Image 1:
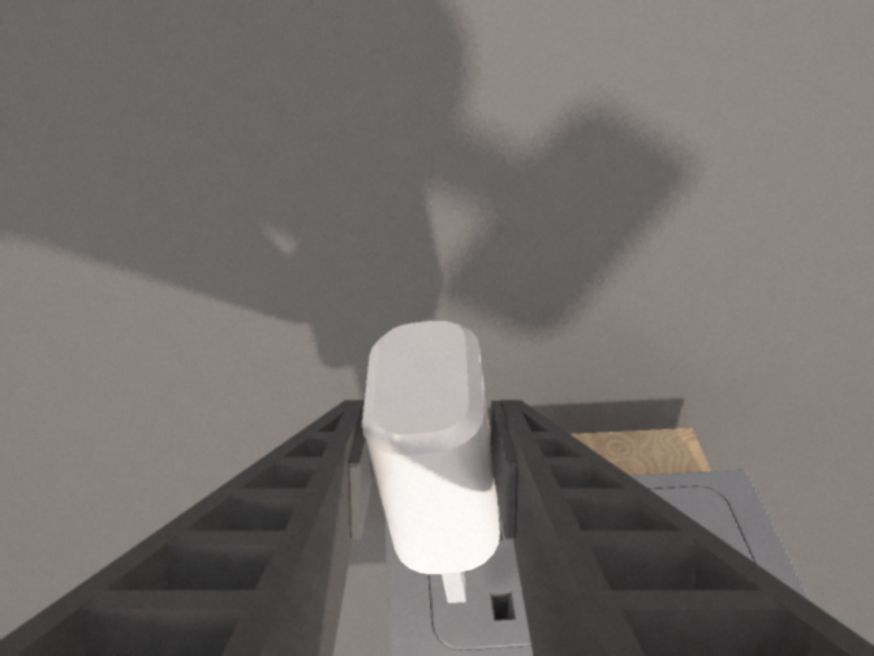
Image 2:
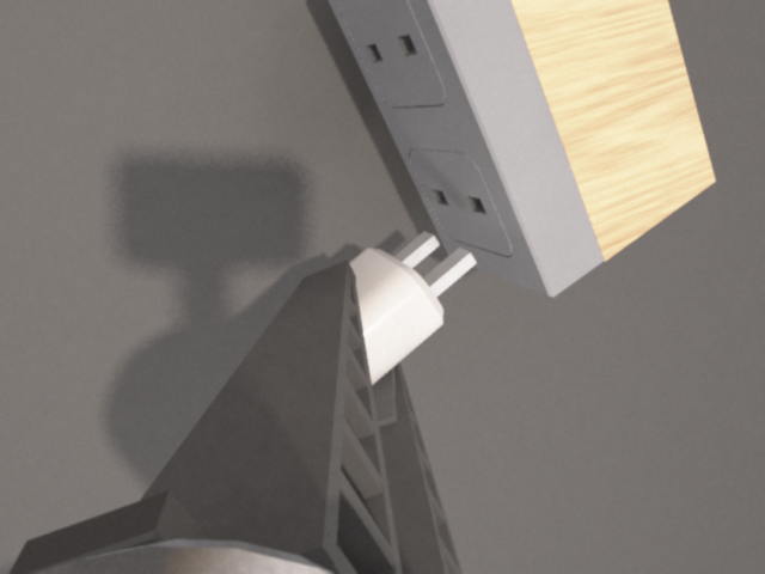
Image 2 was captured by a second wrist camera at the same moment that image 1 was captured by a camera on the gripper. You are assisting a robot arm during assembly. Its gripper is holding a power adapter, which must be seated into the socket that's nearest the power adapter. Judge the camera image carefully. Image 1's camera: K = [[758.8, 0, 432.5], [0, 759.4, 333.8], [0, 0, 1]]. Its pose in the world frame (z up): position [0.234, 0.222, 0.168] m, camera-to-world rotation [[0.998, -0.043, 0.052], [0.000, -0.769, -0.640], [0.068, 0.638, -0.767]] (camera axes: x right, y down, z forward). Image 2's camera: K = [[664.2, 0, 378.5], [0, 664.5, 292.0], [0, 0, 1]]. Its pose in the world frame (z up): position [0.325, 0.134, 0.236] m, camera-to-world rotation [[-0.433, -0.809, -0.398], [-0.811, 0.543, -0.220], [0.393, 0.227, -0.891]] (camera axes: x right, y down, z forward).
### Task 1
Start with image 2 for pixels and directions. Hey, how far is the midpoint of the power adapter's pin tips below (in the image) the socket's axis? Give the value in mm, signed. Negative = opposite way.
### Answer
+10.0
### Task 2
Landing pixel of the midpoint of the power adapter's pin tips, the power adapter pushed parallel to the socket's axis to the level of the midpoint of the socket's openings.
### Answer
(471, 230)
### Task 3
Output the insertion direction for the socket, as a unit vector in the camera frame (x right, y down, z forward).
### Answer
[0.81, -0.54, 0.22]
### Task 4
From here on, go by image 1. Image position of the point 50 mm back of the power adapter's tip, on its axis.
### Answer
(426, 400)
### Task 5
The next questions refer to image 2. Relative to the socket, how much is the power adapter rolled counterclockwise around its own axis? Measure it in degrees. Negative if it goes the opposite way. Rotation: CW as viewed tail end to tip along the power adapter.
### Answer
-4
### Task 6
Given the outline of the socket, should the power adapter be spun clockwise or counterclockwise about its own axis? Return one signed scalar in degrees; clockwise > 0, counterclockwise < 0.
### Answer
-4
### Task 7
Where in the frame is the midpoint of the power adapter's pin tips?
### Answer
(450, 245)
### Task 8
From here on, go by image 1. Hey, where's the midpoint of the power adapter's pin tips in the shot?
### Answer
(455, 550)
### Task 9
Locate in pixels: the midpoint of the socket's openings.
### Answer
(496, 565)
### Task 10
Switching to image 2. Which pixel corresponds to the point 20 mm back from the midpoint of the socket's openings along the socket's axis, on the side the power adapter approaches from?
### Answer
(404, 235)
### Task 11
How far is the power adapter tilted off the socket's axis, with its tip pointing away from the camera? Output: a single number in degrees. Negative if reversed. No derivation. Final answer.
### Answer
-5
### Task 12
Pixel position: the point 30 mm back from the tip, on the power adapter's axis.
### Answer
(375, 308)
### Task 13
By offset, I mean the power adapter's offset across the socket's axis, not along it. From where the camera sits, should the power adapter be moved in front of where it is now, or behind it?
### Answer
in front
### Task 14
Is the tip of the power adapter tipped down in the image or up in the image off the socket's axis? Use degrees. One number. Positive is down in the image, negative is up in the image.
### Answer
-6
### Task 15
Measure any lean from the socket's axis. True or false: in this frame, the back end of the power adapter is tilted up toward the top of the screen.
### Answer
False
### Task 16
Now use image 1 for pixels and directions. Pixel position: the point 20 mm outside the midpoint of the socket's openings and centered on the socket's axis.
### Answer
(501, 516)
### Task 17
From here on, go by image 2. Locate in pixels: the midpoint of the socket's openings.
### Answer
(457, 201)
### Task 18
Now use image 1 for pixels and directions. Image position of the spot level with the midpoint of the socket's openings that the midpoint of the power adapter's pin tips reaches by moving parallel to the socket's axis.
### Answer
(455, 570)
